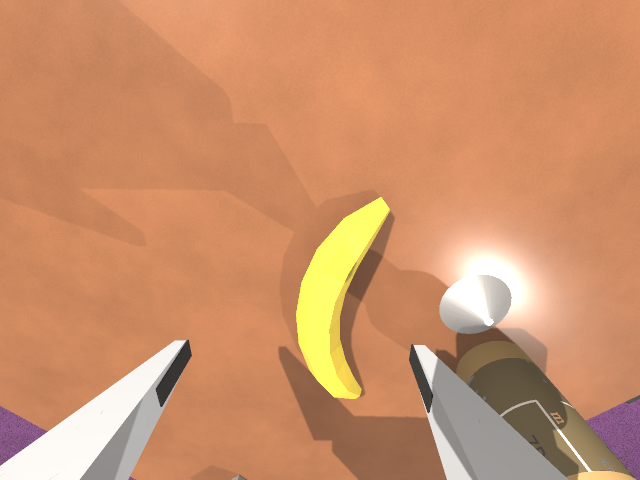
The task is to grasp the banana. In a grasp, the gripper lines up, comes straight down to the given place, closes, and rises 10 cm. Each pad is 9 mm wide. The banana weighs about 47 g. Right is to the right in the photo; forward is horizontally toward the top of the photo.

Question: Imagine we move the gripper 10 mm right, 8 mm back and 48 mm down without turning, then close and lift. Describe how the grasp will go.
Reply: It's held firmly, and lifts cleanly.

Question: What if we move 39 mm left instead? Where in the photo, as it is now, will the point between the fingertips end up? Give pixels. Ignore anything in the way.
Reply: [212, 348]
